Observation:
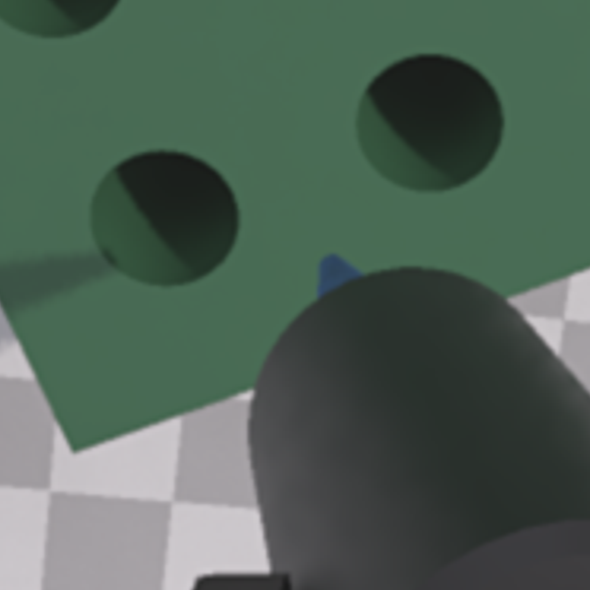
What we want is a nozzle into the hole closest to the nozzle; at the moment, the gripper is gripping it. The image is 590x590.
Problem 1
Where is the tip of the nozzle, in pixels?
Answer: (332,267)
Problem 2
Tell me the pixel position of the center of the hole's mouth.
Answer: (430,123)
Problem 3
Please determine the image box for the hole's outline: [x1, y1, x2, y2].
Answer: [355, 53, 503, 192]
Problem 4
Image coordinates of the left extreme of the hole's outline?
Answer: (356,118)
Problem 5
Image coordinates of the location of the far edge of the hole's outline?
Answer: (423,192)
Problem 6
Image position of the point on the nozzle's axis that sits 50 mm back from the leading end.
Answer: (407,424)
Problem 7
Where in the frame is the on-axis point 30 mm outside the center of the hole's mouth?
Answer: (426,246)
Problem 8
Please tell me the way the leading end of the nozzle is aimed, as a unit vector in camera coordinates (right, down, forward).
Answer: [-0.24, -0.03, 0.97]
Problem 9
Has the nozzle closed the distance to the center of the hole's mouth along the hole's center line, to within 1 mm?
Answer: no
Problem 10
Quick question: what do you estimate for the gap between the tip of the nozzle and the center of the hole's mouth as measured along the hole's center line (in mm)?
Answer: 28.0 mm
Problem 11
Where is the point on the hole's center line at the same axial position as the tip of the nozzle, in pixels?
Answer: (426,236)
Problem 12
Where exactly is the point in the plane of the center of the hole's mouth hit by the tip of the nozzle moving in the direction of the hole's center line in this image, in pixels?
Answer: (348,149)
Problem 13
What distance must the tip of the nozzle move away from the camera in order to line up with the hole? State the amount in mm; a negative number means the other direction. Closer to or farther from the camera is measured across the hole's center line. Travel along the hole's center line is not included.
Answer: -3.5
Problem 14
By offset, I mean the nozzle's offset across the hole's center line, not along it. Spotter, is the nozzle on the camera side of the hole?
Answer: No
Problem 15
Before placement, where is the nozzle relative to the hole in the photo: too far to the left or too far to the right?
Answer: It's too far to the left.
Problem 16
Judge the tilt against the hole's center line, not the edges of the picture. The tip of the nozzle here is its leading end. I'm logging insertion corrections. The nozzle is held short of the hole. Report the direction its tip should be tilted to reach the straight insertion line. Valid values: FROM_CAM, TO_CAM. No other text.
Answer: TO_CAM
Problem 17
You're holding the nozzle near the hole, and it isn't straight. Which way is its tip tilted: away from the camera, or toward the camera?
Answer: away
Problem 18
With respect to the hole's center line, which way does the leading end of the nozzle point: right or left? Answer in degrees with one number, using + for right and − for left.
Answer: -8
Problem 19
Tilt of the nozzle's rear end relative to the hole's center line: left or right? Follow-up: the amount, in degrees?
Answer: right, 8°
